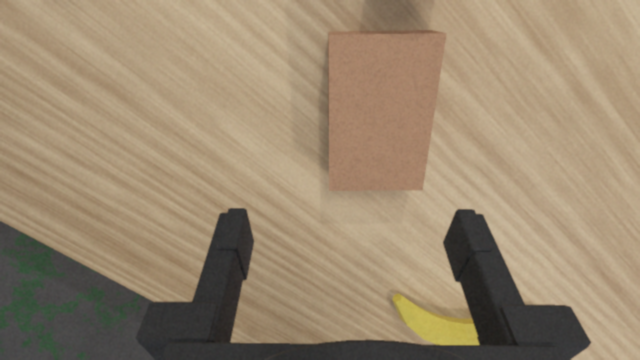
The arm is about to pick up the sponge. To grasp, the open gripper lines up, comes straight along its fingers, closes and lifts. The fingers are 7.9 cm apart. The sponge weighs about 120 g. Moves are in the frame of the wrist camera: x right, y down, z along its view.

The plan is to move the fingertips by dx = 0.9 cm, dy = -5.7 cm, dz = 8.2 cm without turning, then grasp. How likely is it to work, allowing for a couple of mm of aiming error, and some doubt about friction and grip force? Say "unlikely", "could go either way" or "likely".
unlikely

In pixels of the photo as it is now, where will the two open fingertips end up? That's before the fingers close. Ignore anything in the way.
(291, 121) and (413, 121)

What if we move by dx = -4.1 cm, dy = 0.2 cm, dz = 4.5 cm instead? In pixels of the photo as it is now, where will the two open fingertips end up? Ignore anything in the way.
(193, 218) and (339, 218)

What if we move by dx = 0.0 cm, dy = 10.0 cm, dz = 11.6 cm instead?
(283, 335) and (387, 336)

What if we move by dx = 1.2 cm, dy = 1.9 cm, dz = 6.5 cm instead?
(294, 242) and (426, 243)

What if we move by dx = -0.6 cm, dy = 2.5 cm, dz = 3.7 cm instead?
(254, 264) and (408, 265)

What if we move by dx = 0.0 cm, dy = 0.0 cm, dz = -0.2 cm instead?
(249, 226) and (450, 227)

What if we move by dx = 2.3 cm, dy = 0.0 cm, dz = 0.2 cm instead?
(308, 225) and (503, 225)

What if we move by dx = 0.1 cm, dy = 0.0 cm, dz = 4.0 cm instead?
(269, 214) and (420, 215)

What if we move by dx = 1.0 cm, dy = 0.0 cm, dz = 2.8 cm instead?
(283, 217) and (446, 218)
